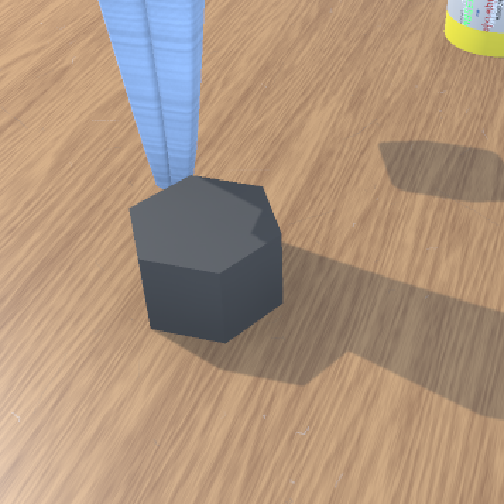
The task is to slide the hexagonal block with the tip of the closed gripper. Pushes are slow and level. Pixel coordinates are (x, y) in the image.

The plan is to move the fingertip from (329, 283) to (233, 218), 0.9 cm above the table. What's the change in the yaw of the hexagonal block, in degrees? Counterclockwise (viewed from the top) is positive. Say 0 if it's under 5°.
25
